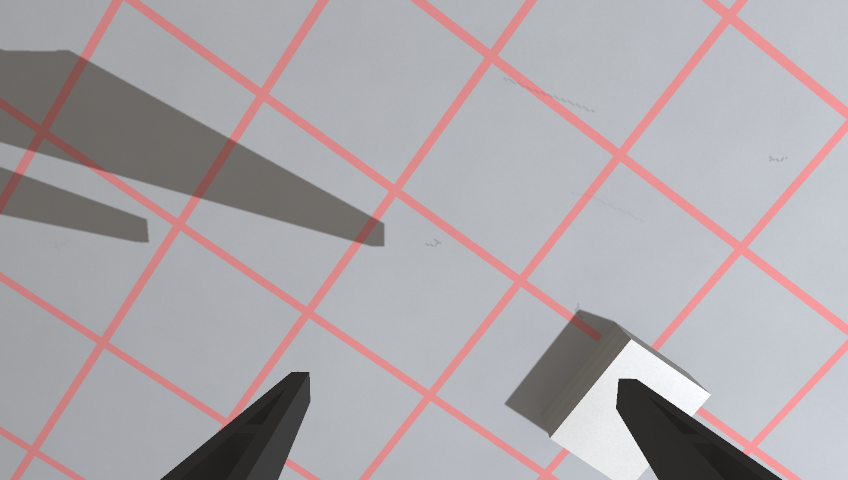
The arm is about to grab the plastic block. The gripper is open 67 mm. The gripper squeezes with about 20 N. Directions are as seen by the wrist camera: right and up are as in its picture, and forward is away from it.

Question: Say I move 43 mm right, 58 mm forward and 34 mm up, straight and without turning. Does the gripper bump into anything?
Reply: No

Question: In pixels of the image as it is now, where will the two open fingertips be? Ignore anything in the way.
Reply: (478, 235) and (685, 238)

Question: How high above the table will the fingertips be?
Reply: 7 mm
